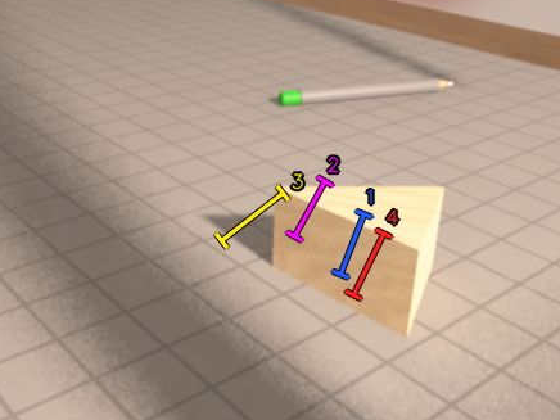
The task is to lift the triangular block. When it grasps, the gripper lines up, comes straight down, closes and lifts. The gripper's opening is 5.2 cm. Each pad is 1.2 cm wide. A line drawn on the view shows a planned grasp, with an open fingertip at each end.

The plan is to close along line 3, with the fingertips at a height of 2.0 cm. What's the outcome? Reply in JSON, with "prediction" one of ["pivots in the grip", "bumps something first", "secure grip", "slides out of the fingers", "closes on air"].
{"prediction": "closes on air"}
